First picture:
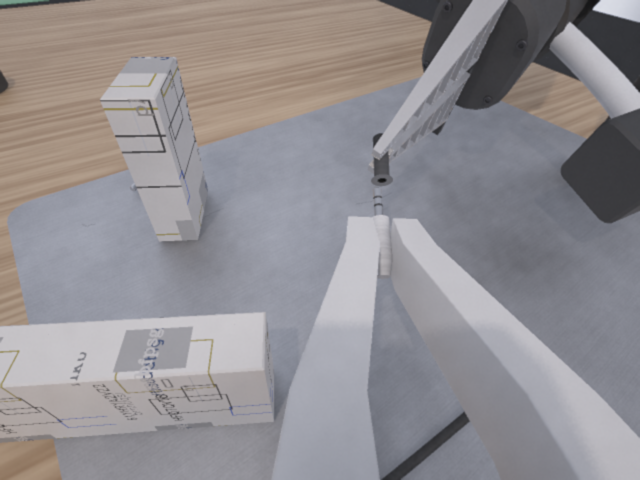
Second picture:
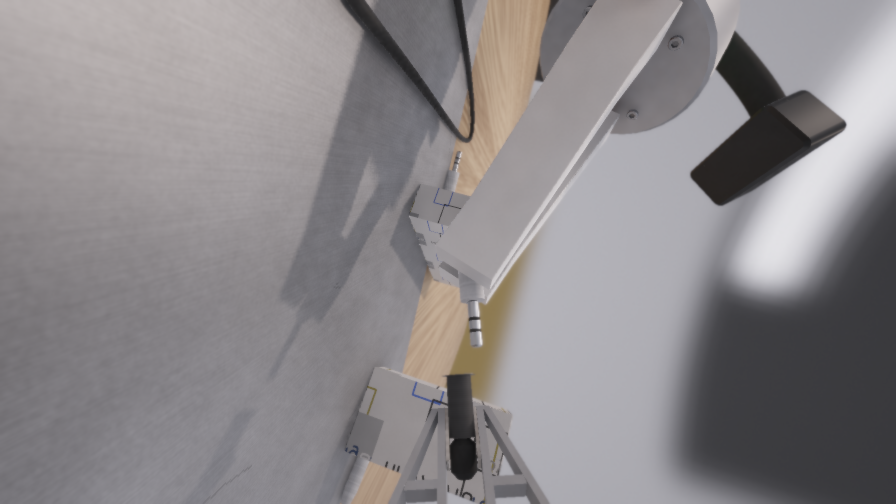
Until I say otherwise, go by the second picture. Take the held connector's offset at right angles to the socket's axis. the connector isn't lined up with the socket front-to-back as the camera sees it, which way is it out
back, away from the camera
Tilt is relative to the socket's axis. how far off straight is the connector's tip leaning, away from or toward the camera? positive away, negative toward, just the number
+2.0°
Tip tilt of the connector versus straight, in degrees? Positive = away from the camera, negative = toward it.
+2.0°
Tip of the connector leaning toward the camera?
No
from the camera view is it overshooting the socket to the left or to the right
to the right
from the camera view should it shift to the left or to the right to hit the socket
to the left
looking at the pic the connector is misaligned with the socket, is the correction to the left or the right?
to the left
